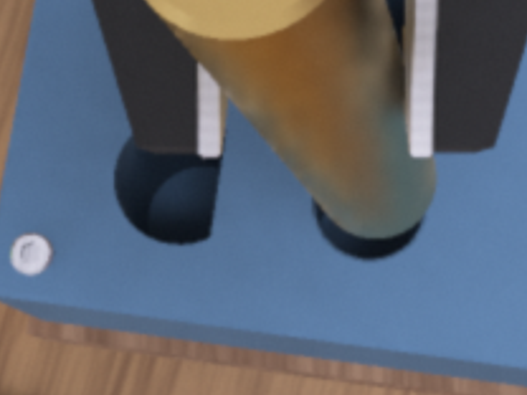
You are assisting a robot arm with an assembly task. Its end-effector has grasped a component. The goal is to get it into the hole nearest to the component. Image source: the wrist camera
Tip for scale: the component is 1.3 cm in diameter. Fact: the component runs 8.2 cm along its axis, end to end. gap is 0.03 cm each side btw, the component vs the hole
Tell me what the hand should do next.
Tilt the component's back end 8° to the right, pivoting on its tip. Move the component 1 mm toward the top of the picture. Then guide it straight in.

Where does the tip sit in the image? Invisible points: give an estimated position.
[376, 179]

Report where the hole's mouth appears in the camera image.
[369, 203]

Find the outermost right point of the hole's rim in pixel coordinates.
[425, 203]

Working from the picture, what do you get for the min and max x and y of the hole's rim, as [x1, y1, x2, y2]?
[314, 149, 425, 258]

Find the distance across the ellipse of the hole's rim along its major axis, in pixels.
111

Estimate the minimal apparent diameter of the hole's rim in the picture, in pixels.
109

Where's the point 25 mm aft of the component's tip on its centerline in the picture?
[351, 132]

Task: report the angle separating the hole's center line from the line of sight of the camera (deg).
9

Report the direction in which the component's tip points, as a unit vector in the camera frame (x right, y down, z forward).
[0.13, 0.21, 0.97]

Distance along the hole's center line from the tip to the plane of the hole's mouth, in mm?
Hard to tell when looking along the axis: probably 10 to 30 mm. A look from the side would help.

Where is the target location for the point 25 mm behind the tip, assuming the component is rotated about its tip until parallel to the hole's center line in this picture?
[387, 132]

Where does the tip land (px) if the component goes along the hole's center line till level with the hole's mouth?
[369, 210]
